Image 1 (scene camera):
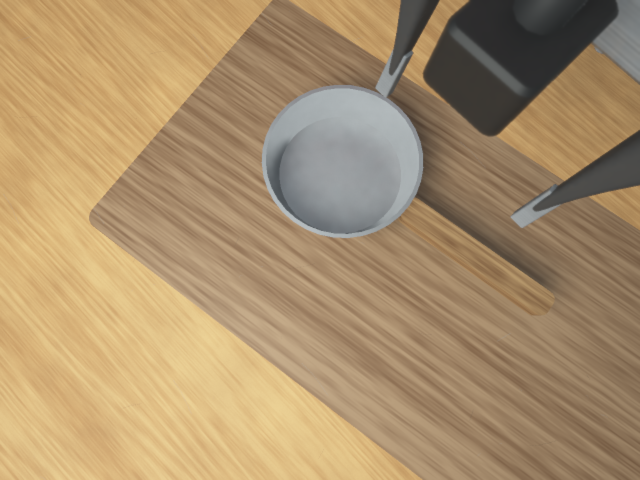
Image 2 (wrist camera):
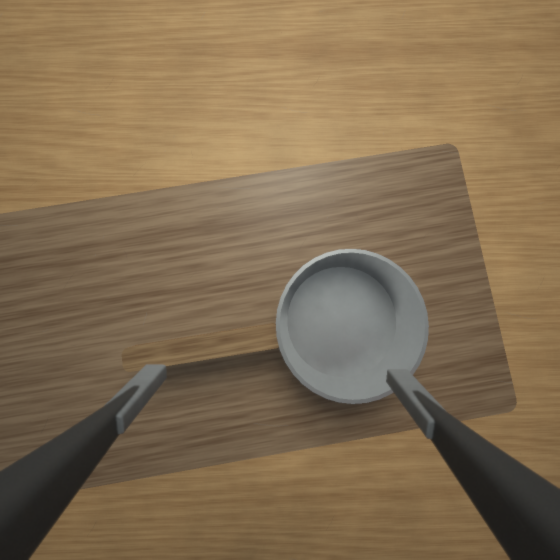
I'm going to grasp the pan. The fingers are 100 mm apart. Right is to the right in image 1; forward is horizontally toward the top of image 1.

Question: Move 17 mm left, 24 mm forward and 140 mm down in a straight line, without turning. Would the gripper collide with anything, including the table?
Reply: Yes
